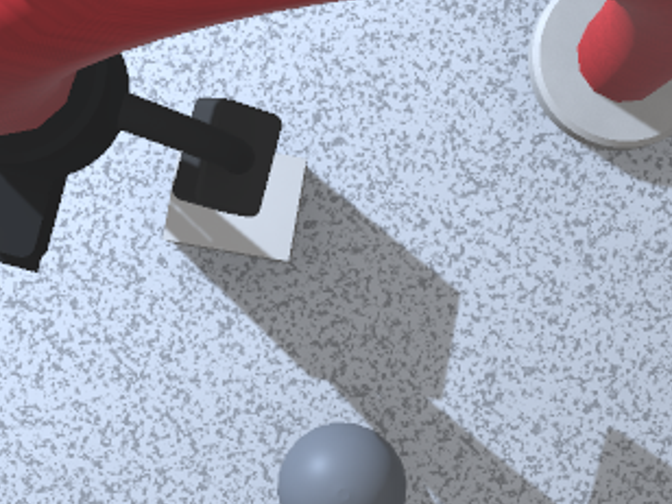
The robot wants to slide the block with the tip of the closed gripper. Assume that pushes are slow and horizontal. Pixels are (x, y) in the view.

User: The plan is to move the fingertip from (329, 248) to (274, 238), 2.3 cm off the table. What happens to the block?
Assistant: It slides, and turns clockwise by about 10° (seen from above).
